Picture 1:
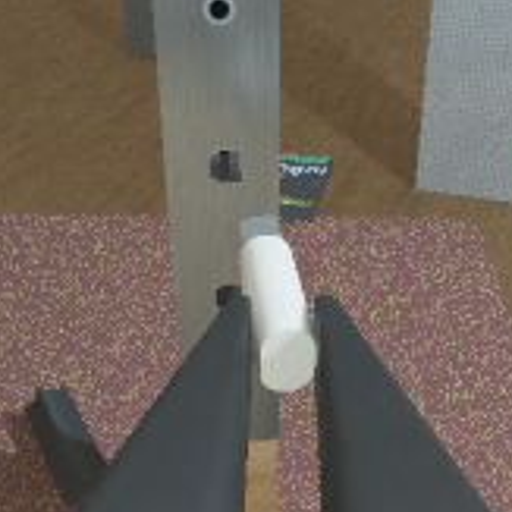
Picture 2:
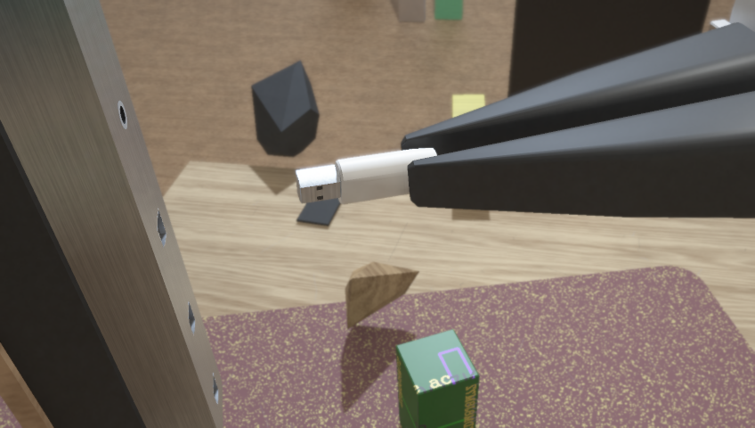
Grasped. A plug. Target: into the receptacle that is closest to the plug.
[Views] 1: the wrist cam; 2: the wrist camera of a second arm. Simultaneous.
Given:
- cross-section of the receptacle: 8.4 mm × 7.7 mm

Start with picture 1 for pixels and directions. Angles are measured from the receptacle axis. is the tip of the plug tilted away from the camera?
no

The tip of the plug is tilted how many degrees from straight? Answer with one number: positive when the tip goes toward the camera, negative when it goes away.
+3°

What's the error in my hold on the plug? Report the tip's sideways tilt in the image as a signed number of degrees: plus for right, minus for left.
-4°

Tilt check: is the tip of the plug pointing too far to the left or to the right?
left

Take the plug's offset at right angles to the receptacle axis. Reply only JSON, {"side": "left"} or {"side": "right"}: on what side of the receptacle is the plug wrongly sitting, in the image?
{"side": "right"}

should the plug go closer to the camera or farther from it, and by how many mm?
farther from the camera, 2.3 mm

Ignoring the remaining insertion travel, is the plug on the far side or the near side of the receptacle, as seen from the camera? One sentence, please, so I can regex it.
It is on the near side.

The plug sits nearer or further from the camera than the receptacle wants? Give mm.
Nearer, 2.3 mm.
